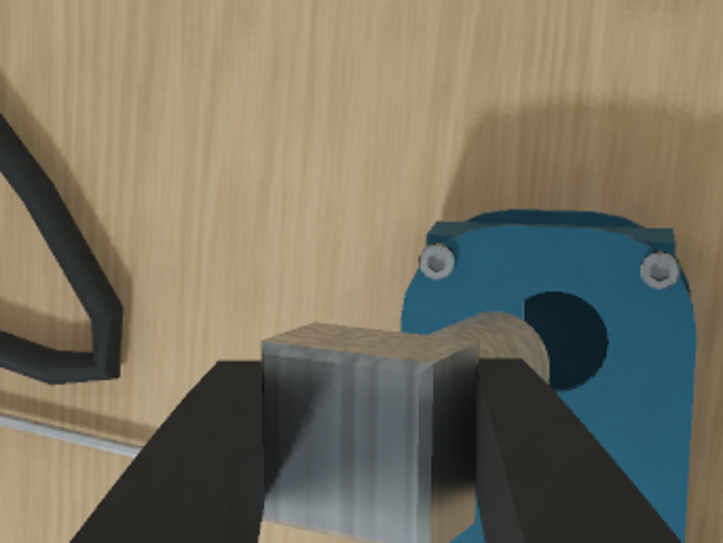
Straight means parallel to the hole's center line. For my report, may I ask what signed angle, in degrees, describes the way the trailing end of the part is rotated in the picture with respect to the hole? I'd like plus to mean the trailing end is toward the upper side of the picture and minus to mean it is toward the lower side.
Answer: +3°

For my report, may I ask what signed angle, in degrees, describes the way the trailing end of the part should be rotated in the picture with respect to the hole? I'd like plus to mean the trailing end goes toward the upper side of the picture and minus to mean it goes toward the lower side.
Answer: -3°

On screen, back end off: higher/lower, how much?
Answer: Higher, 3°

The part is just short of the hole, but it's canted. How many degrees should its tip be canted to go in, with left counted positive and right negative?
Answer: +17°

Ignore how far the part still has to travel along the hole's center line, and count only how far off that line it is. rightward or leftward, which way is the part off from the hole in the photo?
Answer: leftward

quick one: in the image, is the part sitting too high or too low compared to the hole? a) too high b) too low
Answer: a

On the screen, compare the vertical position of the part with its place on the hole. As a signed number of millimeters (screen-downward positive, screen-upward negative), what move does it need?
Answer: +4.1 mm

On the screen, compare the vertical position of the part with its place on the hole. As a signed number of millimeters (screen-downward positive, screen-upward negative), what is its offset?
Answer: -4.1 mm
